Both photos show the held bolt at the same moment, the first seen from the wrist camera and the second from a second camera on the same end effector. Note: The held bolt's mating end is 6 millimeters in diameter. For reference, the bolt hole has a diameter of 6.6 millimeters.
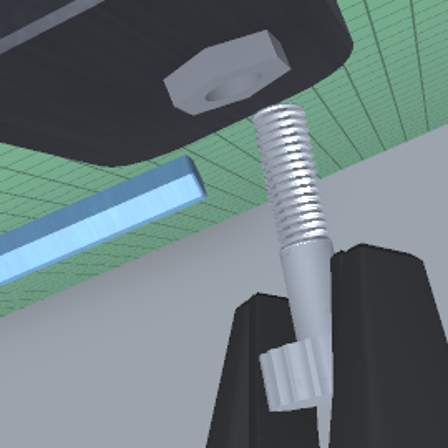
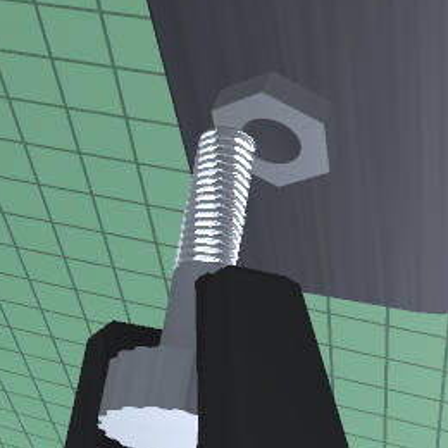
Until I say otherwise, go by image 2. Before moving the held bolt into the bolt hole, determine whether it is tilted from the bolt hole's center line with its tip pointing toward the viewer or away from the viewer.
toward
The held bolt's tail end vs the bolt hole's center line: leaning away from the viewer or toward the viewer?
away
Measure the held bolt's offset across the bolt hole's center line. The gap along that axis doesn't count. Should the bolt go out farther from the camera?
Yes
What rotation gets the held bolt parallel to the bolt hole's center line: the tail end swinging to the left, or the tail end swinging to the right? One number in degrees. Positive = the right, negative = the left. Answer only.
-11.8
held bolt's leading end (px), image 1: x=277, y=112
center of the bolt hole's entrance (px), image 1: x=233, y=87
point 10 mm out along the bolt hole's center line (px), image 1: x=268, y=174
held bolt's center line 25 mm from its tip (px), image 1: x=323, y=334
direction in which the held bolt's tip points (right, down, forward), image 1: [-0.19, -0.97, 0.13]
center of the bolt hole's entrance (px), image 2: x=270, y=141
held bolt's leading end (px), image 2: x=227, y=142
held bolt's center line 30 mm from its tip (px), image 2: x=177, y=417
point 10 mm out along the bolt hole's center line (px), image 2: x=239, y=214
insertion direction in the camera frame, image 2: [0.37, -0.82, 0.44]
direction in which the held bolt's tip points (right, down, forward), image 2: [0.19, -0.92, 0.35]
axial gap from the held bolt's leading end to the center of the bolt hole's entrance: 3.8 mm
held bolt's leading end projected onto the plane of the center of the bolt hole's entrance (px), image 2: x=239, y=115
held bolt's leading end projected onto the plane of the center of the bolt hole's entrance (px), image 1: x=264, y=81
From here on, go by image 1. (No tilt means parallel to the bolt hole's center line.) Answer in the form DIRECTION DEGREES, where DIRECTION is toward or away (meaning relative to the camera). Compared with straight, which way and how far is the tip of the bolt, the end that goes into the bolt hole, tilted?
away 8.3
